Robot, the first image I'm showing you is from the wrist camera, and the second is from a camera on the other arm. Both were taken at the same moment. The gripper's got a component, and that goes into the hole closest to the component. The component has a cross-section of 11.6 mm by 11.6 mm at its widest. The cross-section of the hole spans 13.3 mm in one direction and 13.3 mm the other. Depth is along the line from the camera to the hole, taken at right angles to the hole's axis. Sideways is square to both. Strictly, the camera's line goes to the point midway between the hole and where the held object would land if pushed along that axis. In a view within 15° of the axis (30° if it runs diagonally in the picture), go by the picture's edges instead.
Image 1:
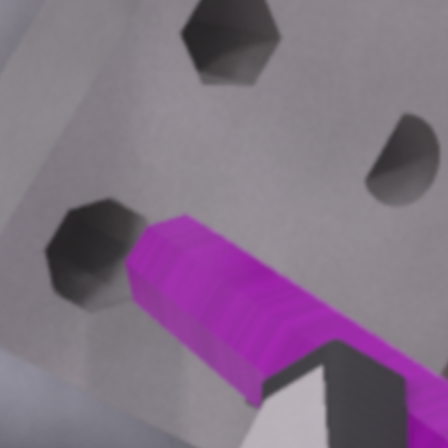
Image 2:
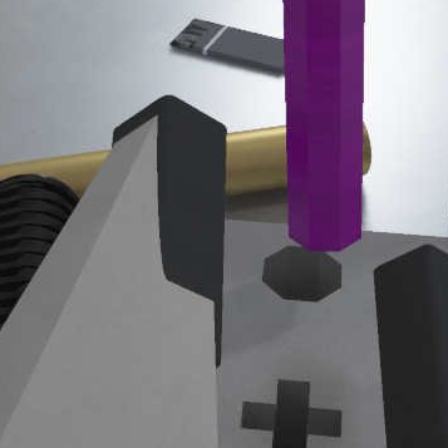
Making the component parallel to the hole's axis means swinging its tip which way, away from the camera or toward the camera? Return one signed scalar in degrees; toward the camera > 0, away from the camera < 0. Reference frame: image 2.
-2
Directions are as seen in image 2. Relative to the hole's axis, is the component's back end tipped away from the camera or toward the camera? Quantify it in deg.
2 deg away
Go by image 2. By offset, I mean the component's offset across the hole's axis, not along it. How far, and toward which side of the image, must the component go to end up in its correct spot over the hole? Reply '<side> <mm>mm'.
left 3.2mm
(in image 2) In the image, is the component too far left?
No
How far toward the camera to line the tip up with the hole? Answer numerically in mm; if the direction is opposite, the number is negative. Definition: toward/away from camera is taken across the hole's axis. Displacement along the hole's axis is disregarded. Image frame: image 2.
-2.7
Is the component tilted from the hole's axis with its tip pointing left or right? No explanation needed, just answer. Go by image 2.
right
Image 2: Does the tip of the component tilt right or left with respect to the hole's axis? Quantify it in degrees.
4 deg right
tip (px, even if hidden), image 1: [174, 265]
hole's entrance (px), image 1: [100, 255]
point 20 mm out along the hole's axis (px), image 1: [172, 296]
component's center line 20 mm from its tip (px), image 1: [245, 318]
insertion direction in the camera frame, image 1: [-0.53, -0.22, 0.82]
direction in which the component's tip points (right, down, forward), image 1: [-0.46, -0.25, 0.85]
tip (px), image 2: [325, 230]
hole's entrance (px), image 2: [302, 272]
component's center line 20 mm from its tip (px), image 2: [324, 125]
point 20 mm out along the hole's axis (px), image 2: [308, 179]
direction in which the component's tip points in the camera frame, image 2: [0.04, 0.87, 0.48]
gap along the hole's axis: 12.0 mm
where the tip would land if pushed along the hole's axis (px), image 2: [320, 285]
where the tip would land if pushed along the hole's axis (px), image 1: [132, 242]
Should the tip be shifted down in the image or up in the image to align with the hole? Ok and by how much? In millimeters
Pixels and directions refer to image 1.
3.1 mm down
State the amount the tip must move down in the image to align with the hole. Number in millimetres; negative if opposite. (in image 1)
3.1
